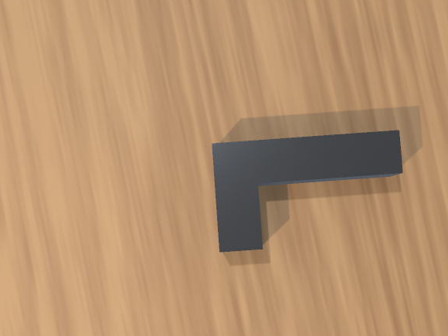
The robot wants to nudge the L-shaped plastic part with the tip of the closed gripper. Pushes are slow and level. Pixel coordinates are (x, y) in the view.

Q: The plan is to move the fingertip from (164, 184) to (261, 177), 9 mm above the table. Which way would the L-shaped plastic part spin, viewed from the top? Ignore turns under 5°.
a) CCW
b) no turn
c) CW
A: b
